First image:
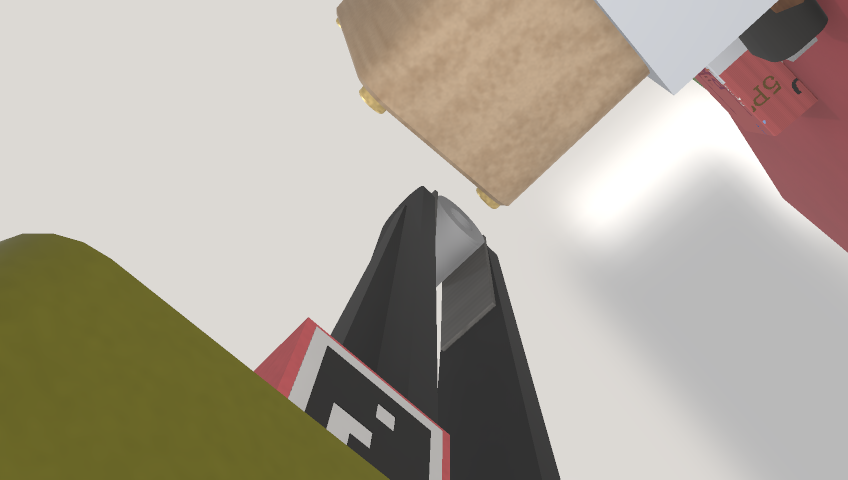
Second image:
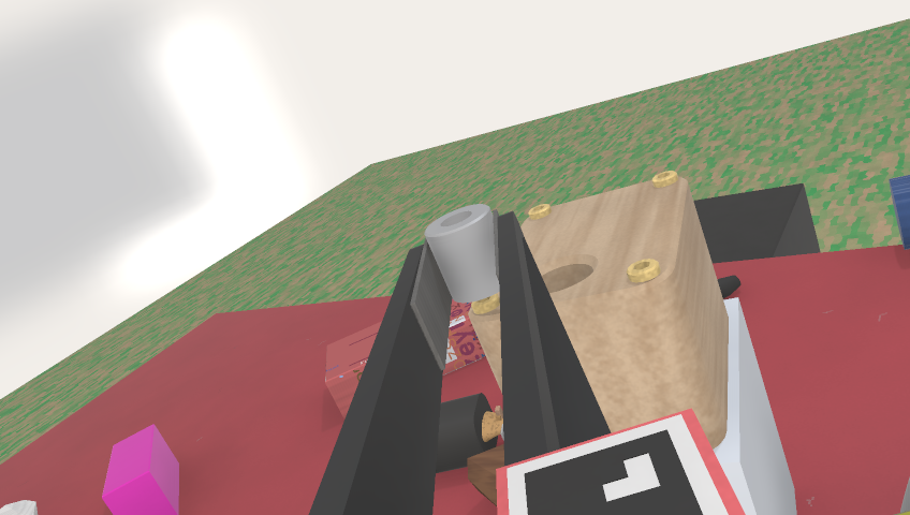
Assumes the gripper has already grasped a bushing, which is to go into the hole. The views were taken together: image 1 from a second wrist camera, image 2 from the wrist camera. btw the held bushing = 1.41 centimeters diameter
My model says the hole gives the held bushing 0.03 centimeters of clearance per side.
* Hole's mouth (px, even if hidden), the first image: (437, 137)
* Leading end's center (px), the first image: (461, 219)
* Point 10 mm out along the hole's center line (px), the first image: (406, 168)
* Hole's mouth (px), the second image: (558, 273)
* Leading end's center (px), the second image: (483, 285)
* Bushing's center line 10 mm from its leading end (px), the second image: (466, 242)
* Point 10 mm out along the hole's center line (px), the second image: (543, 233)
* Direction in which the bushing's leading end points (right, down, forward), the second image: [0.37, 0.87, 0.31]
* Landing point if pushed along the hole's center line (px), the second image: (496, 315)
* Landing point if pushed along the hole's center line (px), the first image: (486, 195)
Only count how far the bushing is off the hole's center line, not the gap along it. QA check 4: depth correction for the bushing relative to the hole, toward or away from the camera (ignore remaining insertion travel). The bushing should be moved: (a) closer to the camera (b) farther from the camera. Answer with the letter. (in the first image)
b
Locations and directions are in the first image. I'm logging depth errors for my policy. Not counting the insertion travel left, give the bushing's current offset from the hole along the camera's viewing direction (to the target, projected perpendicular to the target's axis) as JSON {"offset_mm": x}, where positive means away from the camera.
{"offset_mm": -7.4}
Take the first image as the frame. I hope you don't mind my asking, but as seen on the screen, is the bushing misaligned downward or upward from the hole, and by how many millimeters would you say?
Downward, 16.4 mm
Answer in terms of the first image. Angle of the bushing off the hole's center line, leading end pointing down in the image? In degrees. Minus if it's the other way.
0.0
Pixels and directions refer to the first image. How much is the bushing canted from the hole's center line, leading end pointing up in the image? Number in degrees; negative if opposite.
0.0
